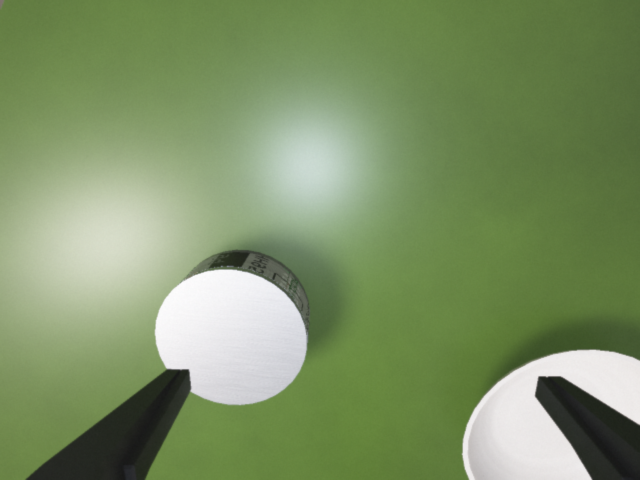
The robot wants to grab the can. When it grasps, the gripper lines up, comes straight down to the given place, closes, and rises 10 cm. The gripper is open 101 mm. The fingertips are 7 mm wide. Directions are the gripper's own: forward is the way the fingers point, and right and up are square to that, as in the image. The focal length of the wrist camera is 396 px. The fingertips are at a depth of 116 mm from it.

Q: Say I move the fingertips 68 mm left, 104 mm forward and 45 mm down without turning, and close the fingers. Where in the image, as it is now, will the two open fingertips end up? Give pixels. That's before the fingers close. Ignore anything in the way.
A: (141, 332) and (314, 335)

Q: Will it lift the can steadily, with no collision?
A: Yes.

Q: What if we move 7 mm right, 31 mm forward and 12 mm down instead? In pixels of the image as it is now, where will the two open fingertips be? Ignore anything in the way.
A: (240, 355) and (509, 360)

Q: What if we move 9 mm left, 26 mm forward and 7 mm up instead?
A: (188, 317) and (474, 321)

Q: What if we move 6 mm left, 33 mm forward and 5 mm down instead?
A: (205, 336) and (473, 340)

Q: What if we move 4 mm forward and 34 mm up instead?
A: (185, 265) and (548, 270)
